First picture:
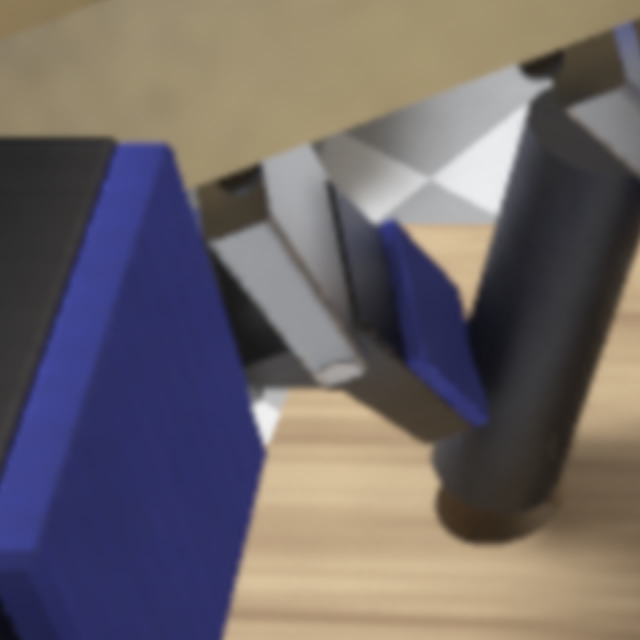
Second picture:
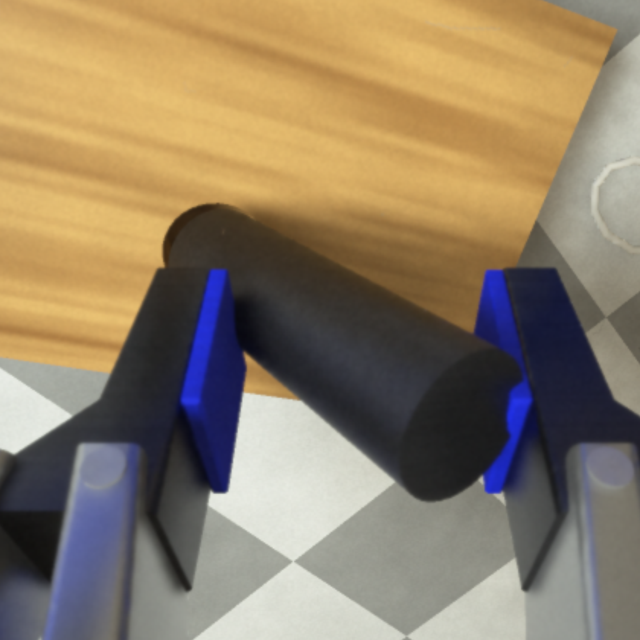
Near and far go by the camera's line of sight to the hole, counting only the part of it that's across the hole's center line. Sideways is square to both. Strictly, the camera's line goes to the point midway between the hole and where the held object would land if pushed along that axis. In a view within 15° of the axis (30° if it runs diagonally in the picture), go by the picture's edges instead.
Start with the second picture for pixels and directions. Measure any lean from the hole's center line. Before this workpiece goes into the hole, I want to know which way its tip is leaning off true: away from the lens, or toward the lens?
Away from the lens
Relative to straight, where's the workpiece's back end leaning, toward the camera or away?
It's leaning toward the camera.
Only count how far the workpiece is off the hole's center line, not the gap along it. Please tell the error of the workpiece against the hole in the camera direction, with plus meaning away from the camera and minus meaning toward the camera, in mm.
-0.9 mm
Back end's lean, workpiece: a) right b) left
a
